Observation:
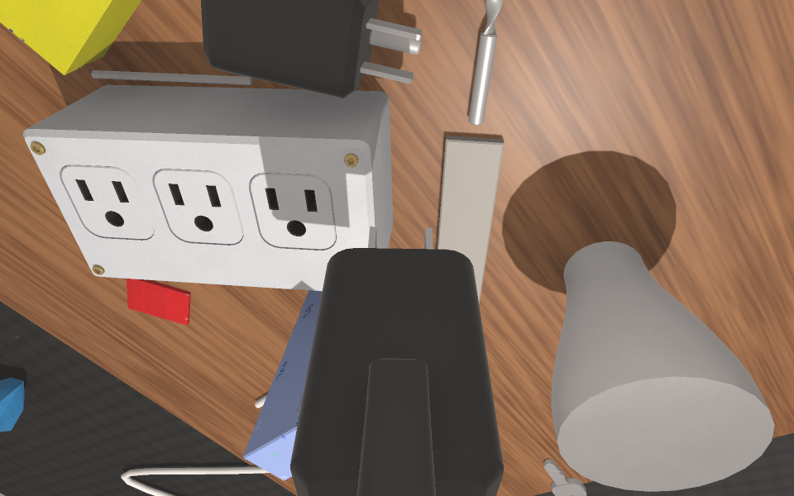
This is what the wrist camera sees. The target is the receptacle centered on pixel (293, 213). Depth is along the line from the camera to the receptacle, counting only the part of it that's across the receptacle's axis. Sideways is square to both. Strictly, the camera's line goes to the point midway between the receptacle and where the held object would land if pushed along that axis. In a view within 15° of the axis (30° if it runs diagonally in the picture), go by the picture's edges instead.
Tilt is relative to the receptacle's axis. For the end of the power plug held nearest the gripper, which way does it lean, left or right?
right
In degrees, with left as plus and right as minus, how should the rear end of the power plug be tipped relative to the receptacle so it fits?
+7°
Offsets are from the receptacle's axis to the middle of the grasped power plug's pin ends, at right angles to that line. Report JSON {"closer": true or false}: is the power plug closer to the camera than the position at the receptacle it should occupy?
{"closer": true}
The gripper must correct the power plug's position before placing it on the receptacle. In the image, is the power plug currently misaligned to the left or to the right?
To the right
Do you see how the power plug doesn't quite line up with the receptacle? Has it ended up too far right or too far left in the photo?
It's ended up too far right.
